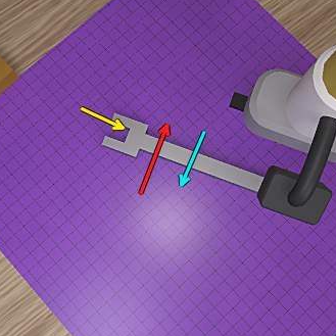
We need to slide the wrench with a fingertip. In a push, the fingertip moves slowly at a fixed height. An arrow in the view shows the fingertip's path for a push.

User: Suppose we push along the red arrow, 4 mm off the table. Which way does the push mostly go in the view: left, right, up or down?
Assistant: up

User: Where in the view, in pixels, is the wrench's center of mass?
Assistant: (188, 159)

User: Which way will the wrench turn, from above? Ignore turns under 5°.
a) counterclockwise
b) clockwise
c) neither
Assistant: b
